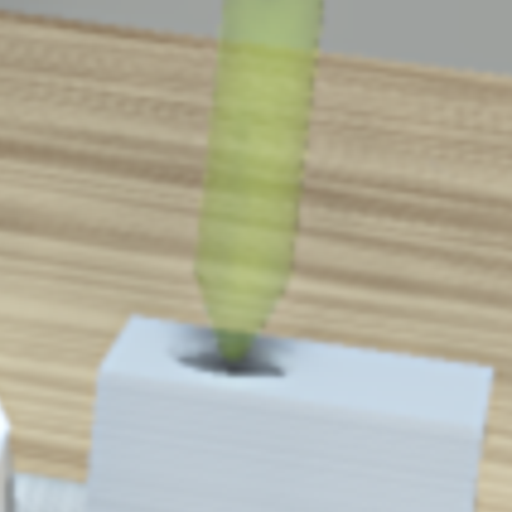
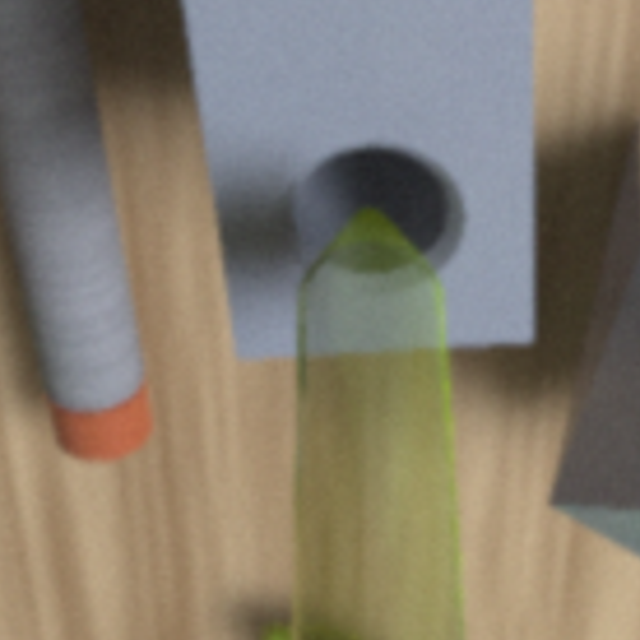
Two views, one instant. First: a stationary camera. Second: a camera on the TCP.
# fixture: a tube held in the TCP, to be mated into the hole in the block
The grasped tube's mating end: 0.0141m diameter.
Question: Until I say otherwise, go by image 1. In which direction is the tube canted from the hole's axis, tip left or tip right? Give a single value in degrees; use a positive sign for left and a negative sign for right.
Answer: 1
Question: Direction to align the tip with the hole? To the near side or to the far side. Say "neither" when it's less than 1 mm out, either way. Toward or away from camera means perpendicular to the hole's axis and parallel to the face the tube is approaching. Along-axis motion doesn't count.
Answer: neither
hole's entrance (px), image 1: [232, 358]
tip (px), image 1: [232, 356]
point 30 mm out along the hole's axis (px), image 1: [253, 160]
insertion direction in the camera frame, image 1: [-0.07, 0.98, 0.19]
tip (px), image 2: [368, 222]
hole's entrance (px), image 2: [371, 221]
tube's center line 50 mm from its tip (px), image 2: [377, 576]
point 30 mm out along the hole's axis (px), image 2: [379, 418]
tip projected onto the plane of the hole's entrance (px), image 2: [368, 221]
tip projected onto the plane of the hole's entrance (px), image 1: [232, 357]
